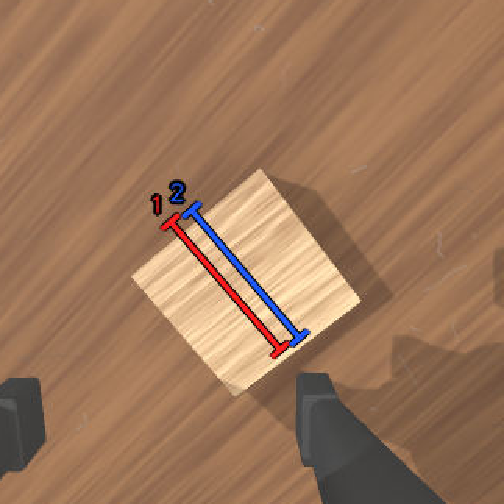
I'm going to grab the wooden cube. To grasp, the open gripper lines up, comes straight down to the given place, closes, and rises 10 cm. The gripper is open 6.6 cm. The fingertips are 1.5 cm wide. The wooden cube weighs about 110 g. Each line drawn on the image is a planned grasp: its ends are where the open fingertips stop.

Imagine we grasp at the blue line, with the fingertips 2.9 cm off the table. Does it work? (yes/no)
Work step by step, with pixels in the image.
Open fingertips: (191, 210) and (299, 337)
Way in: clear.
The fingers overlap it by 2.8 cm from their tips.
Width at the pads: 5.7 cm
Once gripped, the pads press on it head-on.
Weight: about 110 g
Center of mass: (246, 276), 0.1 cm horizontally from the middle of where it's gripped
The pads can hold that.
Answer: yes
